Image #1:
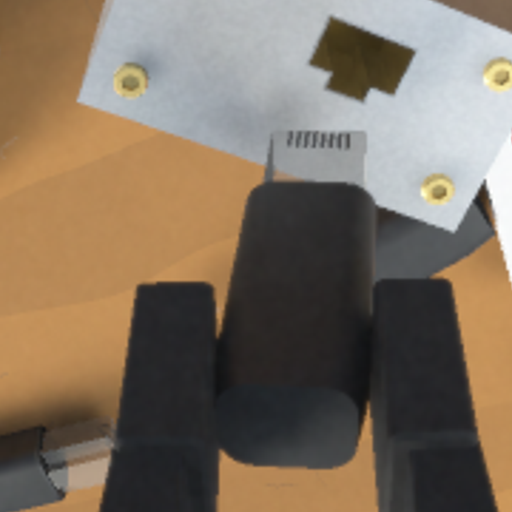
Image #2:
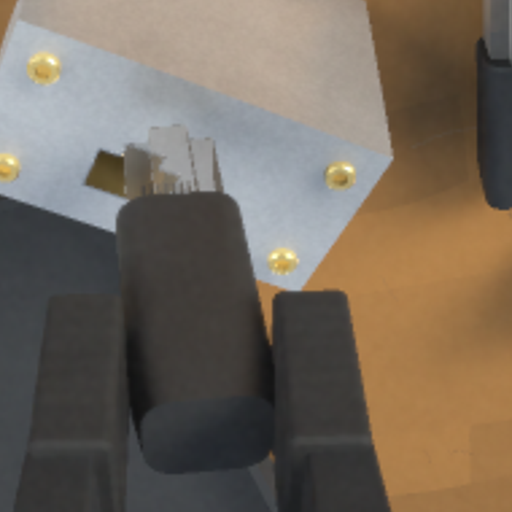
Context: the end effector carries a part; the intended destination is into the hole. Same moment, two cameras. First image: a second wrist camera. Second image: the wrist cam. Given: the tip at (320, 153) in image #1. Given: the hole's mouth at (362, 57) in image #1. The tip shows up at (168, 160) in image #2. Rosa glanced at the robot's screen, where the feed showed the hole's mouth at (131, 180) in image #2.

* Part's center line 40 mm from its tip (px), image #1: (293, 374)
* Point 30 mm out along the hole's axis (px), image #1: (393, 170)
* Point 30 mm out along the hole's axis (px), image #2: (112, 338)
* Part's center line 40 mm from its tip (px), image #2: (200, 383)
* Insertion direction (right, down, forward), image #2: [0.02, -0.70, 0.72]
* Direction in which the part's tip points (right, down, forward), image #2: [-0.12, -0.64, 0.76]
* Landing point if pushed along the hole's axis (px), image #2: (171, 126)
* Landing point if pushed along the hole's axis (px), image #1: (315, 126)

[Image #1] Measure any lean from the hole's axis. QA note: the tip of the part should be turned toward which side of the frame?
Left

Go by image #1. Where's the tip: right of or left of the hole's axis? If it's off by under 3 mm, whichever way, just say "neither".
Left

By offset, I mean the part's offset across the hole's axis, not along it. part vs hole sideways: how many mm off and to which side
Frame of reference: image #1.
7.7 mm, left

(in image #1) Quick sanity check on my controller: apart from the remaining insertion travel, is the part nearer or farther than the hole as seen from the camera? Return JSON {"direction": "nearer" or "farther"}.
{"direction": "farther"}

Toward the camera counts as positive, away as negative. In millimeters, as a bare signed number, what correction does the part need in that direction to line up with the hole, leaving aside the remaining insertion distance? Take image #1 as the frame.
8.3

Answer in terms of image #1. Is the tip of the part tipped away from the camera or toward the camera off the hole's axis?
Toward

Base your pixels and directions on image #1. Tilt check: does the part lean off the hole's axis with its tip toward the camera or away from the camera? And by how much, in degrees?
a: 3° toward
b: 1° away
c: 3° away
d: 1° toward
a

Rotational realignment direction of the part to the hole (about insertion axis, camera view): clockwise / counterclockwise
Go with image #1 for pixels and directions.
clockwise

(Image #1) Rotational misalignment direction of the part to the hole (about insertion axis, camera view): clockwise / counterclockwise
counterclockwise
